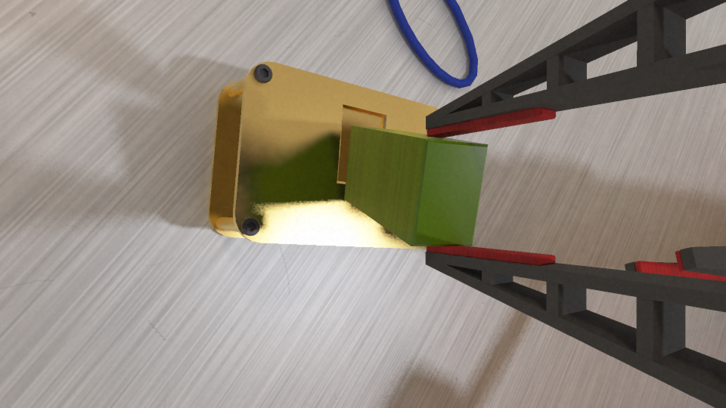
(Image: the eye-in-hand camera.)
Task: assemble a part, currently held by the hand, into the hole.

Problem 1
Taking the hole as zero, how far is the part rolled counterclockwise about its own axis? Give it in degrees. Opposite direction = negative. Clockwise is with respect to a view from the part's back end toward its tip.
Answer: 5

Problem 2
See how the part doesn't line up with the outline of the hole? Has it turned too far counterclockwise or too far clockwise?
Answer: counterclockwise

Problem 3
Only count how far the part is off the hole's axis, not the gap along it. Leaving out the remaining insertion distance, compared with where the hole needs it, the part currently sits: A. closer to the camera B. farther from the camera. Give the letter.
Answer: A

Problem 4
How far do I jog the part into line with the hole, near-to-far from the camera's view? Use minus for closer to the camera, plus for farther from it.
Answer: +2.0 mm

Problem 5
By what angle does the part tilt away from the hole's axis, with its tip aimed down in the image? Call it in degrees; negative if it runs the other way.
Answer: -10

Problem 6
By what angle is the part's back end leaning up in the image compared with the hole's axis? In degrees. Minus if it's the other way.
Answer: -10

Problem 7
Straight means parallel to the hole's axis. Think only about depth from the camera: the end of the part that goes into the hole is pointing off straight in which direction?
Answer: Away from the camera
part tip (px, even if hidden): [370, 164]
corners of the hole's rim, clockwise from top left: [344, 107], [384, 116], [379, 186], [339, 180]
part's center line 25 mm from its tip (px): [395, 174]
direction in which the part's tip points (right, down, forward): [-0.33, -0.21, 0.92]
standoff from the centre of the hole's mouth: 6.3 mm
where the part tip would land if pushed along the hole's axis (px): [361, 165]
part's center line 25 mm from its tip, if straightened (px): [411, 159]
